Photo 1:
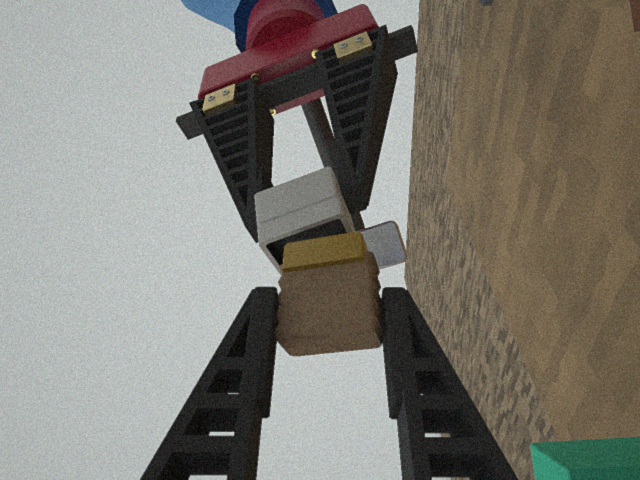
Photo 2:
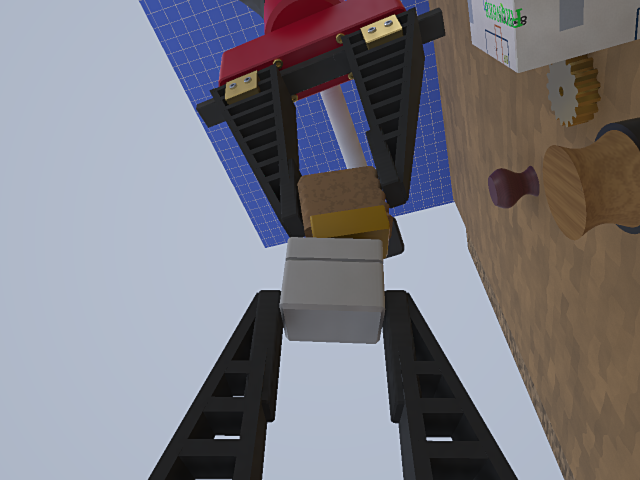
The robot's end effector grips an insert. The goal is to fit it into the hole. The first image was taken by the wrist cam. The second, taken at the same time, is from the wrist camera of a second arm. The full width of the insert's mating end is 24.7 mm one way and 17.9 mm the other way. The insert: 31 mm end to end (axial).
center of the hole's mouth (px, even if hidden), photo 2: (334, 259)
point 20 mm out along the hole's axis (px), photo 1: (321, 299)
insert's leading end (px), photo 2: (352, 249)
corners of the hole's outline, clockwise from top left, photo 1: (264, 244), (340, 217), (356, 252), (286, 276)

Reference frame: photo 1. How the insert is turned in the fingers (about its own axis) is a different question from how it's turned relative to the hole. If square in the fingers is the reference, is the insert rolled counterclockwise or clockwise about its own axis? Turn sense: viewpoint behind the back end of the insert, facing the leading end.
counterclockwise
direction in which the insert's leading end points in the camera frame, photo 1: [0.01, -0.80, 0.60]
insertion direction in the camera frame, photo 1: [-0.17, -0.74, 0.66]

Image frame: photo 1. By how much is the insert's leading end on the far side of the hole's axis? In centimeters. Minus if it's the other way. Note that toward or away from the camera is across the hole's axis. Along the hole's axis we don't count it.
-0.18

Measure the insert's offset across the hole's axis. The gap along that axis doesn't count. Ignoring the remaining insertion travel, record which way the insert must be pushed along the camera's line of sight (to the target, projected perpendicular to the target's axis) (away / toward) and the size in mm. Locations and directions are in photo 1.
Away, 1.8 mm
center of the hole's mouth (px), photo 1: (311, 248)

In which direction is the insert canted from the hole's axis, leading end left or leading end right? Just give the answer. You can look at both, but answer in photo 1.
right
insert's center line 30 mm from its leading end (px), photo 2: (337, 184)

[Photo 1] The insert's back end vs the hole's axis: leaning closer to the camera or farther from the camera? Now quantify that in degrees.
farther, 4°

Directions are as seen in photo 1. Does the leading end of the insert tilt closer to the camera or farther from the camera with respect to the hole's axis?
closer

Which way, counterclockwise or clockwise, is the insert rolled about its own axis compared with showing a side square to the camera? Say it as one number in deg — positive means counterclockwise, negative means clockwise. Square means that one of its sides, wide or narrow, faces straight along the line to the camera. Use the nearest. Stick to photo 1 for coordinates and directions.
16
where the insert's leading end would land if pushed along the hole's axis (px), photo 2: (352, 261)
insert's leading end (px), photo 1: (329, 252)
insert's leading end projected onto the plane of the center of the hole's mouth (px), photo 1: (327, 241)
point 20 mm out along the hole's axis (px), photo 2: (336, 212)
